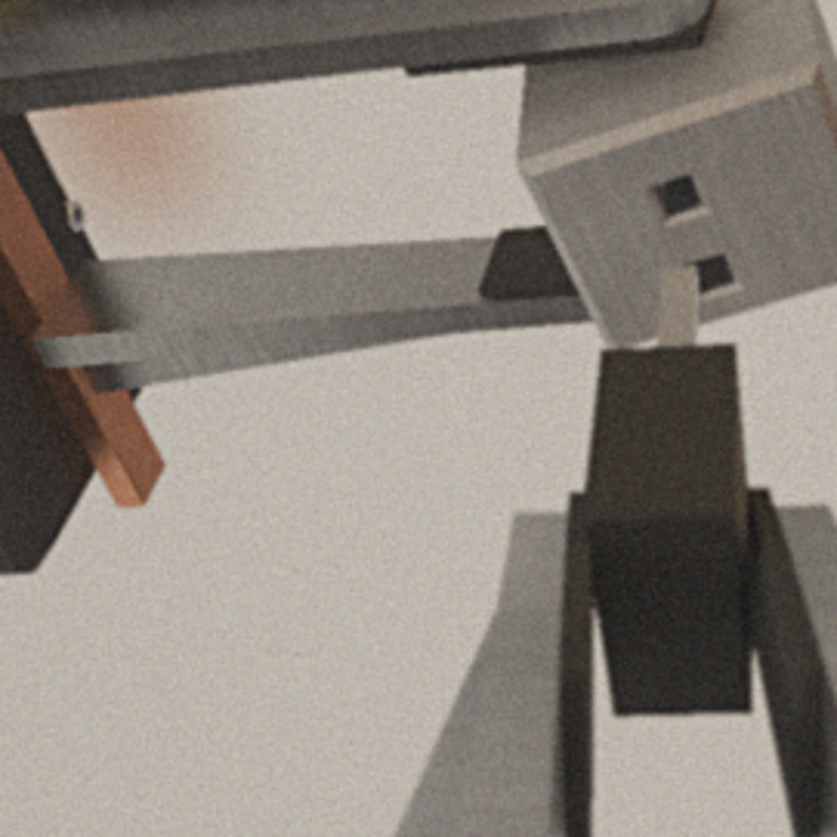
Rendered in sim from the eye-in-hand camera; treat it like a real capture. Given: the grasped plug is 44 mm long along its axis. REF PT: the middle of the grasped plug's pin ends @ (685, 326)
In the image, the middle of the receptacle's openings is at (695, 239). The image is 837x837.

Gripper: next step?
Tilt the grasped plug's tail end 3° right, pivoting on its tip. Roll it 15° counterclockwise, as seen from its tail end. Move the grasped plug 1.6 mm right and 3.7 mm away from the camera. Then push it straight in.
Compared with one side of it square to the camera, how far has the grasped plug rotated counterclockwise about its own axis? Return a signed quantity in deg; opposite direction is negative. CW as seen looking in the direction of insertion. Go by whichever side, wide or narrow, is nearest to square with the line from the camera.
7
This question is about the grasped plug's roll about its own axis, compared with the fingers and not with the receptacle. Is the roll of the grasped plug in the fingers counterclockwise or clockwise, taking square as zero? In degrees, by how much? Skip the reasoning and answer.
5° counterclockwise
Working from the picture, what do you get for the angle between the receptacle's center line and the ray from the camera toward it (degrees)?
34
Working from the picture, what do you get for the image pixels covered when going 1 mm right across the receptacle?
8.3
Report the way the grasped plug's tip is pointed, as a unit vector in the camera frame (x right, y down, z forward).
[0.07, -0.59, 0.80]
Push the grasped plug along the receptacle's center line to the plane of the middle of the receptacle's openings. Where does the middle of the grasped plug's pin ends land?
(680, 213)
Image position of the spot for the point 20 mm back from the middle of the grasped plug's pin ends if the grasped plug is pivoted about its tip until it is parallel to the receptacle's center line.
(690, 447)
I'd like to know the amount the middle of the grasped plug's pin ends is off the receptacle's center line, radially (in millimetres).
4.1
